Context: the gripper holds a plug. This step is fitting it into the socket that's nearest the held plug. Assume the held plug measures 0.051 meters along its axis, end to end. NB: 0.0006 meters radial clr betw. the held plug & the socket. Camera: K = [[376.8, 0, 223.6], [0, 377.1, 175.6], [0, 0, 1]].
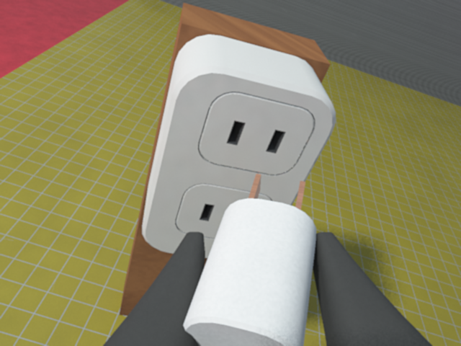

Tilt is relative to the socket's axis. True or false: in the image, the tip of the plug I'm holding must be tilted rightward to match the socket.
False

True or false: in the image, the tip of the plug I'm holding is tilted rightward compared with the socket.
True

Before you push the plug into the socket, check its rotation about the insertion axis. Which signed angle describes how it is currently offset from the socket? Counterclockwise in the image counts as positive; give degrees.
+17°

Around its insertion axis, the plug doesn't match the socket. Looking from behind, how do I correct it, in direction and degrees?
Clockwise by 17°

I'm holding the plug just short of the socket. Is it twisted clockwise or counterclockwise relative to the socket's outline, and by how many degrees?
Counterclockwise, 17 degrees.

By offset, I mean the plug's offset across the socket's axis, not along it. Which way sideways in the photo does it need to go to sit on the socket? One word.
left

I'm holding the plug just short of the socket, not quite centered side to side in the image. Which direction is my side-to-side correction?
Leftward.

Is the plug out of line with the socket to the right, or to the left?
right

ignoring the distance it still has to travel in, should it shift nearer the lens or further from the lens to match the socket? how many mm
nearer the lens, 10.3 mm

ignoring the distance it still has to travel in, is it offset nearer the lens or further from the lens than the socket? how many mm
further from the lens, 10.3 mm

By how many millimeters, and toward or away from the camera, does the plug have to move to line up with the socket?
10.3 mm toward the camera.
